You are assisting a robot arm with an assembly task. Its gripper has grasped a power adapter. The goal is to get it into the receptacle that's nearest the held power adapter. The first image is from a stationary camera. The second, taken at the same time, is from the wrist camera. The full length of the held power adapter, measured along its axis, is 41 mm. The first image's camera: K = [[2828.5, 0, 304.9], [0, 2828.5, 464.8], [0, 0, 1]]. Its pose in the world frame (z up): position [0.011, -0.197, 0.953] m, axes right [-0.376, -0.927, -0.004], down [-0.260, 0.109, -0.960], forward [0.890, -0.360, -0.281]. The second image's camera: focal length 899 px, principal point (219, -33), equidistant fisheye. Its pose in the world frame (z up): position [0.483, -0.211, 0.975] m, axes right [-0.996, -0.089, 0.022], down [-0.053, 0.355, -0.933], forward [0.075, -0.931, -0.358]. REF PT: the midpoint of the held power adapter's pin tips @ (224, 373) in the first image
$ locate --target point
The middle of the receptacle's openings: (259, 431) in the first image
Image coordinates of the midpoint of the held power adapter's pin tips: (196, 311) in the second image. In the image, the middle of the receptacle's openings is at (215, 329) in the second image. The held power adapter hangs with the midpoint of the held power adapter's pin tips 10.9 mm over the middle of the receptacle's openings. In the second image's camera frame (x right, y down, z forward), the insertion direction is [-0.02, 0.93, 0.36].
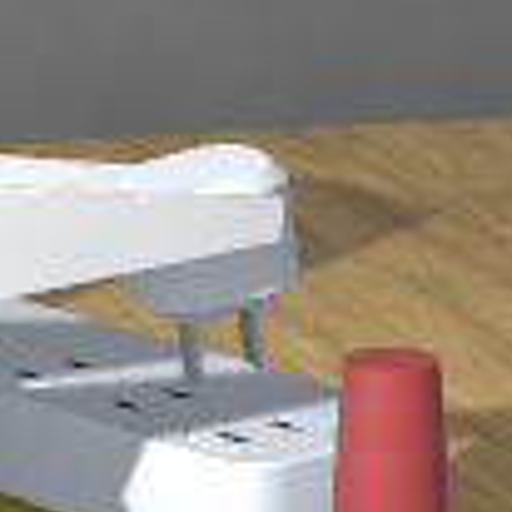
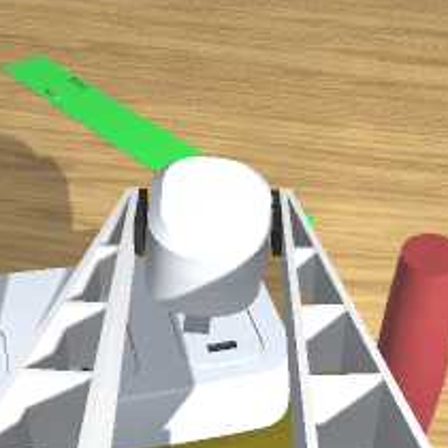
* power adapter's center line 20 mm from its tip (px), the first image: (211, 275)
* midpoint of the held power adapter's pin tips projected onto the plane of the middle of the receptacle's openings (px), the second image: (196, 342)
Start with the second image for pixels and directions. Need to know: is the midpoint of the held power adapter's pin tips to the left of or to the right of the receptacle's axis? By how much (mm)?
4.9 mm left
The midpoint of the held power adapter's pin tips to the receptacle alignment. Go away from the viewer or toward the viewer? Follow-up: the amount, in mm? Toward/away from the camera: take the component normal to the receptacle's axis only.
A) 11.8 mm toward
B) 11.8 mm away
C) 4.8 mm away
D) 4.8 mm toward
C
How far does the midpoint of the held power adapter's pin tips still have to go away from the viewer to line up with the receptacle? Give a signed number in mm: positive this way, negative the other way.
4.8
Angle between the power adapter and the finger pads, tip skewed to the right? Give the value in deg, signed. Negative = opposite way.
-6
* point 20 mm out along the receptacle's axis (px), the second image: (217, 272)
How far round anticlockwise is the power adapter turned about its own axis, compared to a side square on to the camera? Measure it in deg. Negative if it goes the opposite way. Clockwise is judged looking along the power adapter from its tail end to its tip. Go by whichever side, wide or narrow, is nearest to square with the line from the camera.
4
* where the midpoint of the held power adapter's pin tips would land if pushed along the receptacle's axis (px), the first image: (225, 428)
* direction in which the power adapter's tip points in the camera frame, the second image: [-0.10, 0.86, 0.50]
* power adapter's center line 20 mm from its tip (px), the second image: (203, 260)
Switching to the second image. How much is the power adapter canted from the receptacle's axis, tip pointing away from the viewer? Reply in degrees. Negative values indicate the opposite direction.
9
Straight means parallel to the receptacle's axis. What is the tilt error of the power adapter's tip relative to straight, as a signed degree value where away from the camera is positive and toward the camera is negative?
+9°
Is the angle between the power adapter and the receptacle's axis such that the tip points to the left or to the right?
left
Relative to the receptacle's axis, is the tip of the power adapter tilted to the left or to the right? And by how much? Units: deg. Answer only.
4° left
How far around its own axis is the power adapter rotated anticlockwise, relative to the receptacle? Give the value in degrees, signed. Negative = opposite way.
-16
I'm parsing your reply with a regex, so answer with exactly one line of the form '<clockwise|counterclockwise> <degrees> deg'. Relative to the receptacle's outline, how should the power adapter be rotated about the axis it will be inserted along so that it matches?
counterclockwise 16 deg
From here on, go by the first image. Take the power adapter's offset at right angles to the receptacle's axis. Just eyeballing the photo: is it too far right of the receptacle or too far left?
It's too far left.
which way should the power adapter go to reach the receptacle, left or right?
right
